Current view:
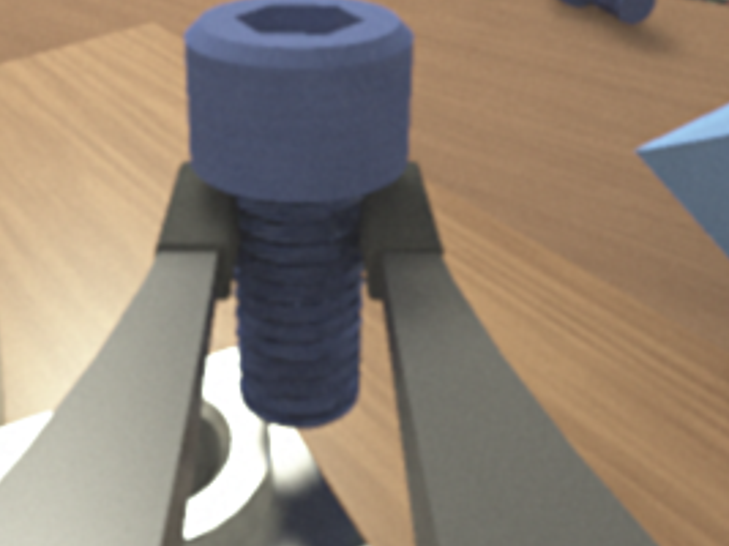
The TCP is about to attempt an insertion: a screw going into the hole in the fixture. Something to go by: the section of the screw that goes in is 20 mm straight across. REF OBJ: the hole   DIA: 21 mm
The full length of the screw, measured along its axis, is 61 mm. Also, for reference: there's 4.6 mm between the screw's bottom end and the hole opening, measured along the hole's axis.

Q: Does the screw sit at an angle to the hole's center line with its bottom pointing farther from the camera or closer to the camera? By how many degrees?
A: closer, 6°
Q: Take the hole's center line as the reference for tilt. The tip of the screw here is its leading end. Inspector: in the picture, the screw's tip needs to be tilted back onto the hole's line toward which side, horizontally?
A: Right
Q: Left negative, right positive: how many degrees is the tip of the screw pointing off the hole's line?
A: -3°
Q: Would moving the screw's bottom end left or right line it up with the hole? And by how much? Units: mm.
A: left, 23.3 mm
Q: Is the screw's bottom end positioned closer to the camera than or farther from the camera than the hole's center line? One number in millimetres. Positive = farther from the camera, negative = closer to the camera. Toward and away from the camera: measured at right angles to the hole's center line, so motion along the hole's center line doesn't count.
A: 3.0
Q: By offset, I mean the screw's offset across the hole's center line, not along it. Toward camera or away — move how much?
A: 3.0 mm toward the camera.
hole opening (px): (153, 446)
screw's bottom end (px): (298, 391)
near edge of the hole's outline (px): (153, 501)
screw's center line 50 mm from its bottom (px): (298, 92)
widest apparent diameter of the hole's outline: 139 px
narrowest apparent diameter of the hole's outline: 101 px
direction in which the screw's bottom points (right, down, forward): [0.00, 0.93, 0.36]
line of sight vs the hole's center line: 44°
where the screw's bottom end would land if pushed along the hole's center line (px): (299, 413)
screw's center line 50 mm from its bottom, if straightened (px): (285, 108)
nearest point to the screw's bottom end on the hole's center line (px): (150, 424)
